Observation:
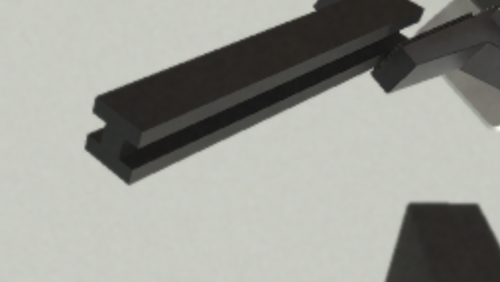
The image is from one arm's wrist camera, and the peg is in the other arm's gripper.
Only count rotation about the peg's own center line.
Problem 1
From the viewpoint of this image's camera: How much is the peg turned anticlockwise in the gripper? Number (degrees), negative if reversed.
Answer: 19
